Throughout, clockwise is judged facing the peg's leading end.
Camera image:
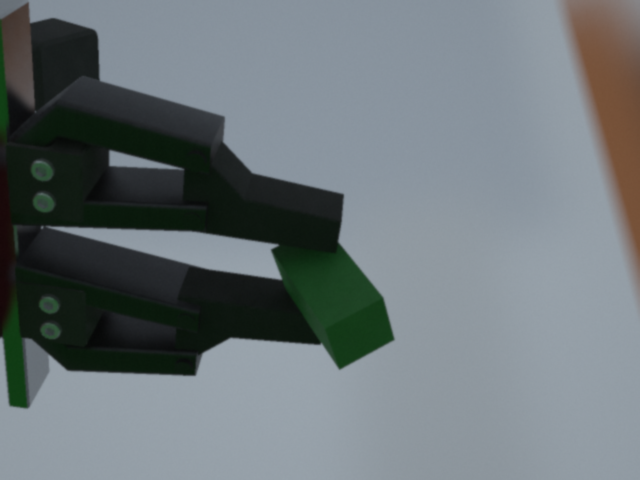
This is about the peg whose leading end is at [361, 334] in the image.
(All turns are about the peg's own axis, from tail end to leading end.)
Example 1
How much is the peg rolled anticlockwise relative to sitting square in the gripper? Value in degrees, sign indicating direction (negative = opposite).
24
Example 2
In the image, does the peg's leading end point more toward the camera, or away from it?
toward
